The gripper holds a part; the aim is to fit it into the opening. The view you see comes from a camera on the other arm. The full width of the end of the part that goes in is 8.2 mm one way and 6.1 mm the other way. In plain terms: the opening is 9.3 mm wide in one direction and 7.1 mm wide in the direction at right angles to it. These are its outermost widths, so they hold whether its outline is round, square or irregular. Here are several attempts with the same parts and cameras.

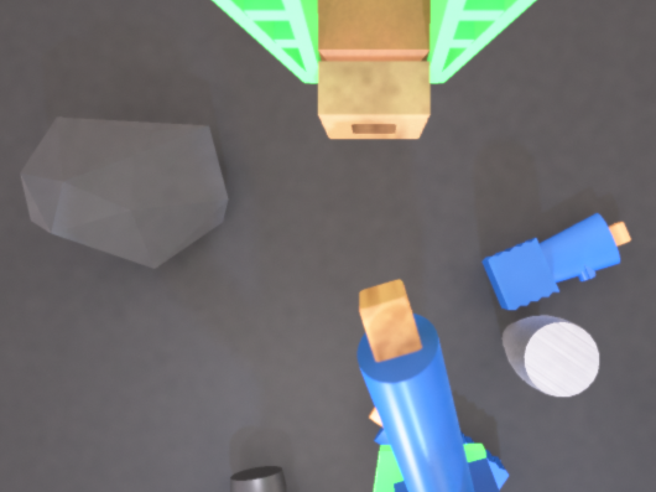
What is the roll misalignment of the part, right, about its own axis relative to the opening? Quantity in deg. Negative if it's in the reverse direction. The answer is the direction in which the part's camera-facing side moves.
0
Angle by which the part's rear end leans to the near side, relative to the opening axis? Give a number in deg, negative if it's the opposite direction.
-12
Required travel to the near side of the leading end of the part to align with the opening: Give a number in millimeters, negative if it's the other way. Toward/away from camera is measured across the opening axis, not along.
-20.2
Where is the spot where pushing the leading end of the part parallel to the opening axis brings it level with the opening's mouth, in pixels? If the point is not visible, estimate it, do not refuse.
[381, 98]
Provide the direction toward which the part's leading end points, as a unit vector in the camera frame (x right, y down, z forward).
[-0.29, -0.93, -0.23]

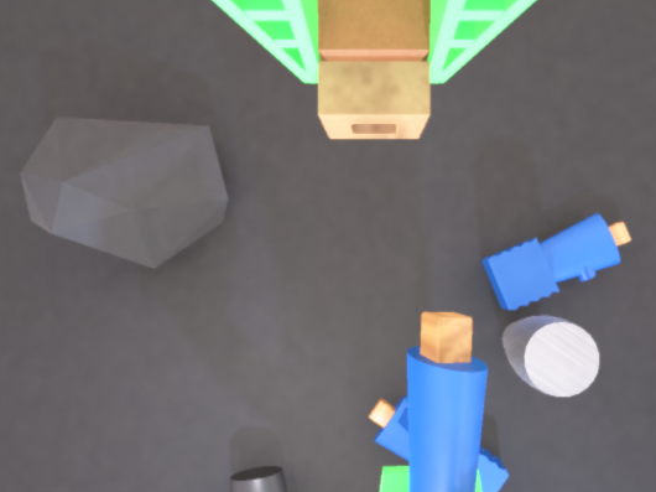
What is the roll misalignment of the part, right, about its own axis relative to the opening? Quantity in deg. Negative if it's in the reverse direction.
15
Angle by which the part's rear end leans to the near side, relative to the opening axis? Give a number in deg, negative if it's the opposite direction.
3
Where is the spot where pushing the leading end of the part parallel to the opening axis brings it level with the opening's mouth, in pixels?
[447, 129]
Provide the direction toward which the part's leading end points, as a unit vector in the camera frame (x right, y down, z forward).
[0.04, -1.00, 0.00]

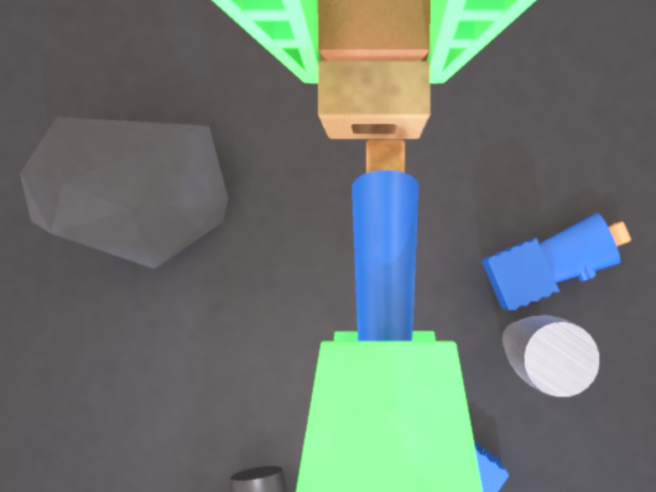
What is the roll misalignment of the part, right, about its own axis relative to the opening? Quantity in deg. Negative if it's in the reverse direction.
0
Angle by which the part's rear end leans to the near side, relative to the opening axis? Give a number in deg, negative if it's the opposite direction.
10
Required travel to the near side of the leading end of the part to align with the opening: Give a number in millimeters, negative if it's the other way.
1.4
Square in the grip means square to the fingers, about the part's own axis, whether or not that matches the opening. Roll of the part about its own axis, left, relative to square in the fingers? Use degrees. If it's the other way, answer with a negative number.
0
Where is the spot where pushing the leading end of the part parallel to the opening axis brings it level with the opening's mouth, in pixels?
[385, 131]
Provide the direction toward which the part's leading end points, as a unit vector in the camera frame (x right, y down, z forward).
[0.00, -0.99, 0.13]

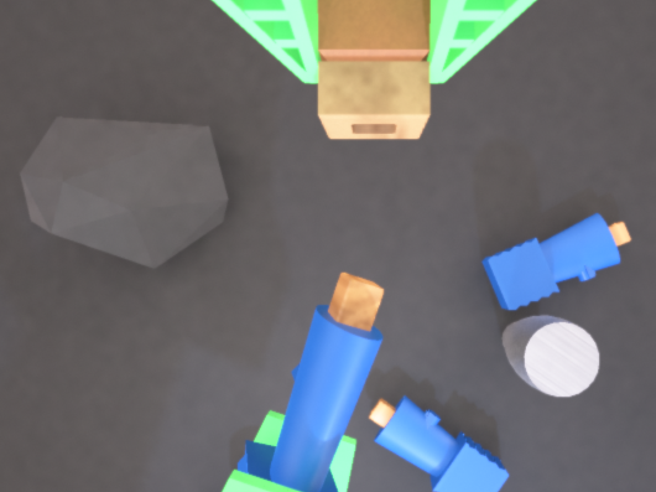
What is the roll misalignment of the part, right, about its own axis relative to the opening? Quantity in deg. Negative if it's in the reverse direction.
16
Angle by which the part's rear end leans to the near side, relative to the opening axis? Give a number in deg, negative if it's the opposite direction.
0
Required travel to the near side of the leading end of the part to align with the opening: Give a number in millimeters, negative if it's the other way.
0.2
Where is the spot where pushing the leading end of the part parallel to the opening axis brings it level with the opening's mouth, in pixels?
[362, 129]
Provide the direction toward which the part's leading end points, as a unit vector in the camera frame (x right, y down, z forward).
[0.33, -0.95, -0.03]

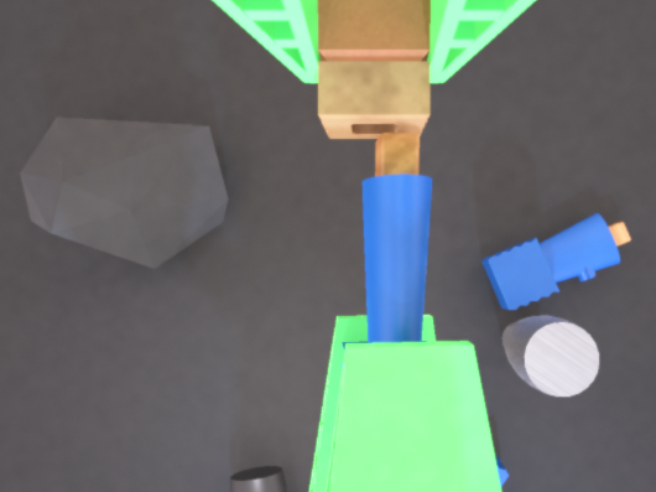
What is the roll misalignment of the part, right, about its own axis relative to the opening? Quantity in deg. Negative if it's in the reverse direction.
7
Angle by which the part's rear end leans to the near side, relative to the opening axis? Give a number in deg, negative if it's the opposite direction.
0
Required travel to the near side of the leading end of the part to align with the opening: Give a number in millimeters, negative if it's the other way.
-0.8
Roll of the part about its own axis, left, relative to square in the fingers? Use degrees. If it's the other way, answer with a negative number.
0
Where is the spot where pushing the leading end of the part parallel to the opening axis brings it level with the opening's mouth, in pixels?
[396, 128]
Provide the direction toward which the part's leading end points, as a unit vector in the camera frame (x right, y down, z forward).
[0.01, -1.00, -0.04]

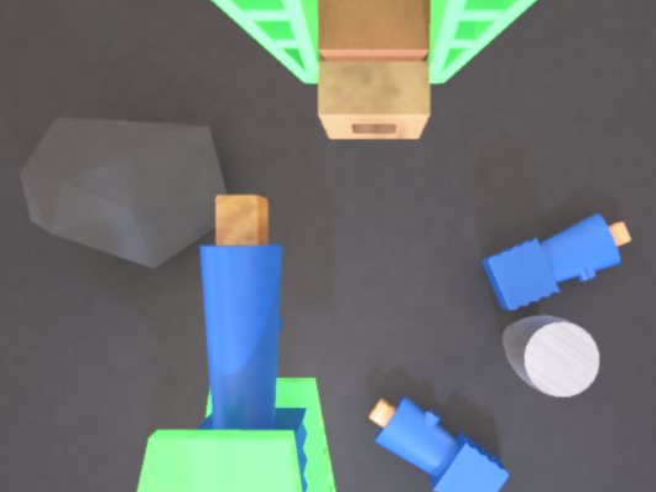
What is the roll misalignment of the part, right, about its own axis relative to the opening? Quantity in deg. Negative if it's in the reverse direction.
0
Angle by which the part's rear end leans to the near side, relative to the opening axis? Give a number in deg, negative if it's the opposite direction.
0
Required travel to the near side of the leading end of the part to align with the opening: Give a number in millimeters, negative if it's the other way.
-6.0
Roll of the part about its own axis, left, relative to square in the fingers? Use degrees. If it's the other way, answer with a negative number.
0
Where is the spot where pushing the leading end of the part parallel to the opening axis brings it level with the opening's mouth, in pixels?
[241, 118]
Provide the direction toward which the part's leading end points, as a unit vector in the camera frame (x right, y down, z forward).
[0.00, -1.00, -0.04]

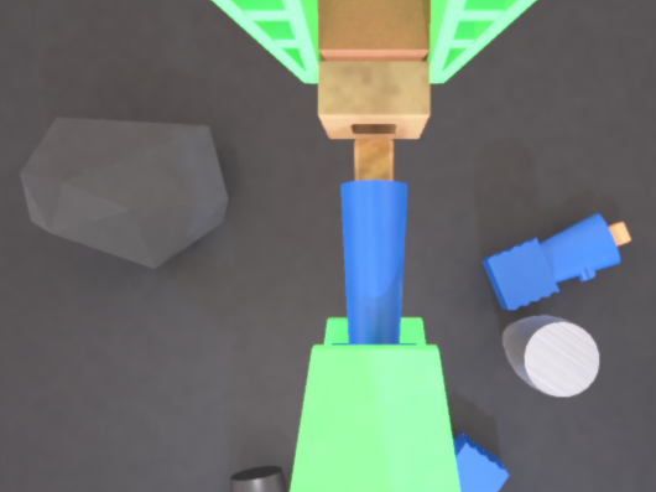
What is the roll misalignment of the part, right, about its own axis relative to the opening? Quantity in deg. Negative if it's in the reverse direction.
0
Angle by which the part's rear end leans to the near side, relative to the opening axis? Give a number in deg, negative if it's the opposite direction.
0
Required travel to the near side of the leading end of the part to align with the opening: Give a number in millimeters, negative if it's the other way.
0.0
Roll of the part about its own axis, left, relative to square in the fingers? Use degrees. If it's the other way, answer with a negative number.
0
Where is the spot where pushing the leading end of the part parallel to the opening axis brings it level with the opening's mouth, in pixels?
[374, 129]
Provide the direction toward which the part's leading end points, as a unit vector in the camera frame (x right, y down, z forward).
[0.00, -1.00, -0.04]

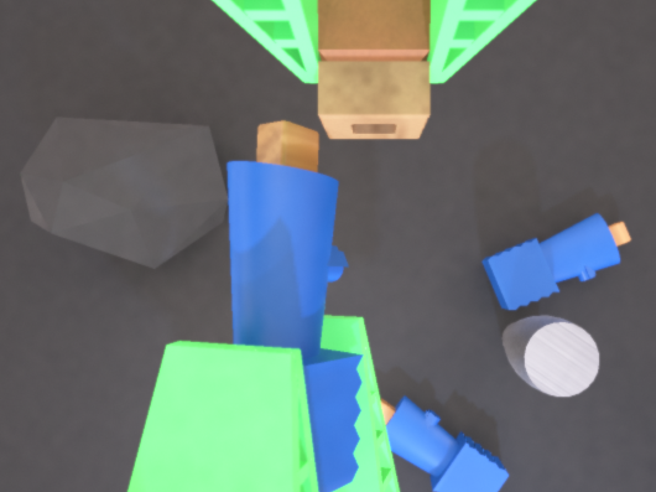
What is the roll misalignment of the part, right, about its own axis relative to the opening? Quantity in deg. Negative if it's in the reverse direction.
-34
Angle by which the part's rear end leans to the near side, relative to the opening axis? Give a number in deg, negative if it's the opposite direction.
3
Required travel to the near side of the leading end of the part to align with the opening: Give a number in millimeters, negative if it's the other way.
-3.0
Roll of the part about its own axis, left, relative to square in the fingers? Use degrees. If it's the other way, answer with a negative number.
19
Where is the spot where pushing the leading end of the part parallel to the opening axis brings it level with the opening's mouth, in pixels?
[289, 124]
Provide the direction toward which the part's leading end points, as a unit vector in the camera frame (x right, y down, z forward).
[0.04, -1.00, 0.02]
